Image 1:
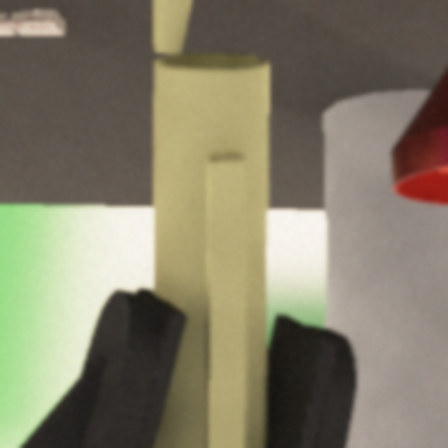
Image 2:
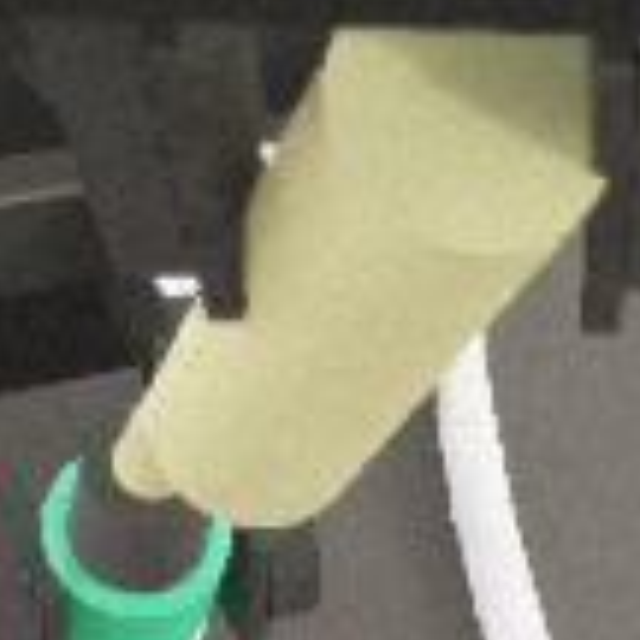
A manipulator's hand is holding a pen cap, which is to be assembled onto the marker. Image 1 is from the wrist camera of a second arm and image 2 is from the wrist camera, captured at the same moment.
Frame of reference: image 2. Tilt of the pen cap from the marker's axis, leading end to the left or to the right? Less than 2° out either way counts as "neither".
Left
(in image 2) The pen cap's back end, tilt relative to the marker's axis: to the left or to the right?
Right
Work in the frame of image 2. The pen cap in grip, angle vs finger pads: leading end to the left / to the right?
Left
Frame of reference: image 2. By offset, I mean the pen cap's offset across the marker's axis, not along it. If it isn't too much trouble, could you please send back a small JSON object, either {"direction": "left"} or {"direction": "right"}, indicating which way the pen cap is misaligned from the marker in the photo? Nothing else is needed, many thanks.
{"direction": "right"}
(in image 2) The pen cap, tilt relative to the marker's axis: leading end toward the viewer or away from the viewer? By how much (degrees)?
1° away
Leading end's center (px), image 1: (211, 60)
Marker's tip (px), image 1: (167, 52)
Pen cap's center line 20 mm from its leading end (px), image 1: (210, 211)
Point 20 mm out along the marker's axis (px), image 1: (153, 209)
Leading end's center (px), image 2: (254, 425)
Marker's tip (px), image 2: (163, 412)
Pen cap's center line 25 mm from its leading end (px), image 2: (340, 301)
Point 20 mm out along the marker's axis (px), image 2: (188, 302)
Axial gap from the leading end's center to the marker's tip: 0.8 mm
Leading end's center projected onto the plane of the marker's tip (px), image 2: (253, 429)
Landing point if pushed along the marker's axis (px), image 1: (212, 53)
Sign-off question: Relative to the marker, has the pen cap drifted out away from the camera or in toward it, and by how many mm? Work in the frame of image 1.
Out away from the camera, 2.4 mm
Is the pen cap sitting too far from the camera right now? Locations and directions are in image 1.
Yes
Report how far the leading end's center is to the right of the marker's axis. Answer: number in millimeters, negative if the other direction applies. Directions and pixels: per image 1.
5.7
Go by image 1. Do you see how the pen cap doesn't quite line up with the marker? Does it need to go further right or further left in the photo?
It needs to go further left.
